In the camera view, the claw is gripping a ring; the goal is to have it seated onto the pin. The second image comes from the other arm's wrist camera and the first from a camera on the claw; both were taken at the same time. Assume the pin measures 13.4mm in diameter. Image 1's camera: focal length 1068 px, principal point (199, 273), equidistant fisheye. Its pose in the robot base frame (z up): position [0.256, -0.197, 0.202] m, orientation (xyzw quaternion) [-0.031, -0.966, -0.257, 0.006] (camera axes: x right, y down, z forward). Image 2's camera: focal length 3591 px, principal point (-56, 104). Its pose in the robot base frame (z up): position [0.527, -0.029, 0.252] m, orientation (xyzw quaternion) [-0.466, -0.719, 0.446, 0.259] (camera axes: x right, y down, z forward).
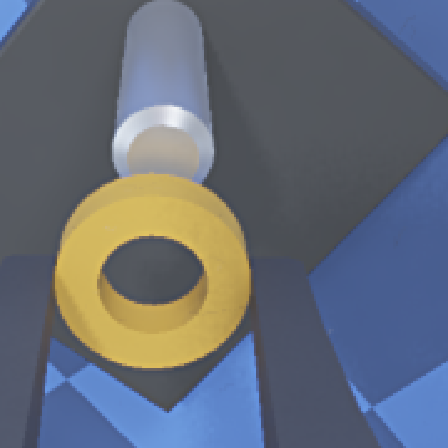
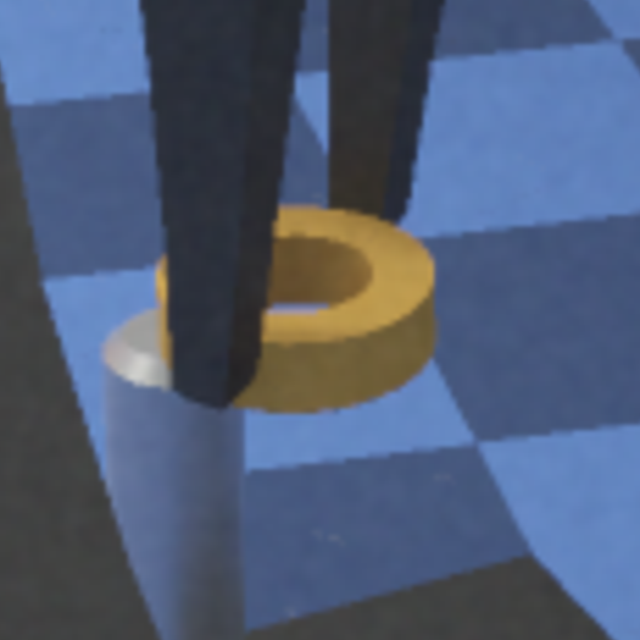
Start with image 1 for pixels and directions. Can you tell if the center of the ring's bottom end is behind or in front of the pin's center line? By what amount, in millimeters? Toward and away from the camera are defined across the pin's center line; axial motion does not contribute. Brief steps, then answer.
Image 1: leading end at (153, 259), pin at (163, 158)
Image 2: leading end at (297, 343), pin at (173, 332)
Let g be the gap along the axis, d the offset away from image 1's camera, and s the offset to the right in image 1
s ≈ -1.1 mm
In image 1 it looks 13.5 mm out along the axis: 0.4 g + 0.92 d + 0.01 s = 13.5
In image 2 it looks -1.1 mm out along the axis: 0.85 g - 0.25 d + 0.46 s = -1.1
Solving: g = 3.2 mm, d = 13.3 mm
=> 13.3 mm behind
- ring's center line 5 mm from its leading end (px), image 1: (152, 276)
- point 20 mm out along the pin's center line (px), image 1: (162, 228)
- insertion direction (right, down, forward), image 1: [-0.03, -0.50, 0.87]
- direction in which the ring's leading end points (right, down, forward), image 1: [-0.03, -0.46, 0.89]
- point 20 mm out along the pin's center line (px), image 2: (170, 147)
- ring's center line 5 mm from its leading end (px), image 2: (295, 296)
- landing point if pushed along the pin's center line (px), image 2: (297, 372)
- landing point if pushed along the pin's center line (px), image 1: (153, 248)
